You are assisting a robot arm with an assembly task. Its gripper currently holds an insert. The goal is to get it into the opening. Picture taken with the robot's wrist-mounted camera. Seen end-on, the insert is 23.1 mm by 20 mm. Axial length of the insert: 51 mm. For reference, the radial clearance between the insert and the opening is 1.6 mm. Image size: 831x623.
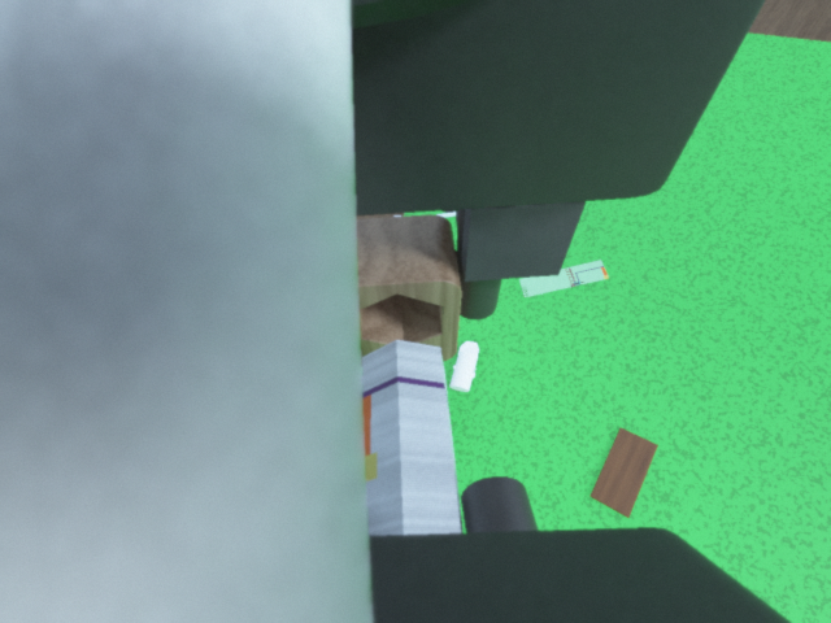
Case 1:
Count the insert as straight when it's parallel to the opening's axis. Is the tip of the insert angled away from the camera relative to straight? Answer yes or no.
yes
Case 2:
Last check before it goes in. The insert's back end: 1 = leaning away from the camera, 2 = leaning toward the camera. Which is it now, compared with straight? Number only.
2
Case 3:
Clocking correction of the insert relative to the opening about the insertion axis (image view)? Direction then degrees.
CW 6 deg
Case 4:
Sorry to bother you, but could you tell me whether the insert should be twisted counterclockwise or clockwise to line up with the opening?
Clockwise
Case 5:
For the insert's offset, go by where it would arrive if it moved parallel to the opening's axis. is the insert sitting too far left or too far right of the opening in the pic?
too far right
